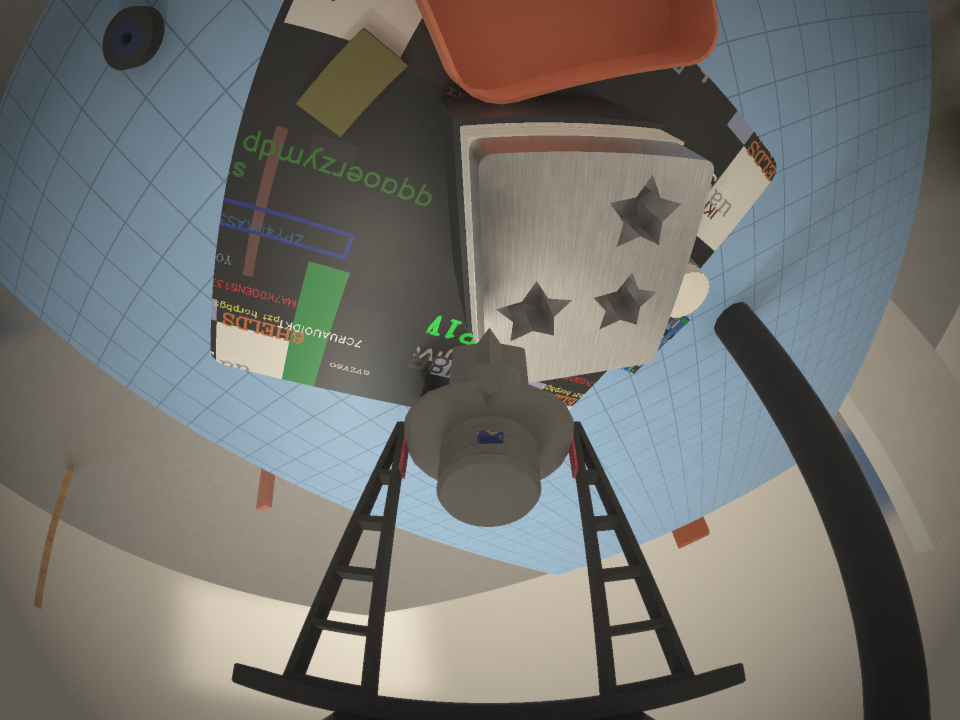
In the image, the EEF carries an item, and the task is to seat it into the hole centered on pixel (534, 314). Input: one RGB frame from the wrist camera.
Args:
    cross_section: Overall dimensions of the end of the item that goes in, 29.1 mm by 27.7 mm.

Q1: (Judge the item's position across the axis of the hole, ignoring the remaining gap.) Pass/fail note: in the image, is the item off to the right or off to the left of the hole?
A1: Off to the left
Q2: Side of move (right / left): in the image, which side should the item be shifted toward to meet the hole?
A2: Right
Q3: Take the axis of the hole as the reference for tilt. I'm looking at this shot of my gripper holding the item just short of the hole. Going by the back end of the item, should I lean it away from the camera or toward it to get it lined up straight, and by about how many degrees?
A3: Away from the camera, 7°
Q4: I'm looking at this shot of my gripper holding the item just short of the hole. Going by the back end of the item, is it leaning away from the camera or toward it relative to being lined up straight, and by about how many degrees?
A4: Toward the camera, 7°
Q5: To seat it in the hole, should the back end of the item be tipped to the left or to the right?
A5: right
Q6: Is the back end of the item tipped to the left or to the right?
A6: left
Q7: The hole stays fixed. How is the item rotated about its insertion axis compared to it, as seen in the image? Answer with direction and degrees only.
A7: clockwise 3 degrees
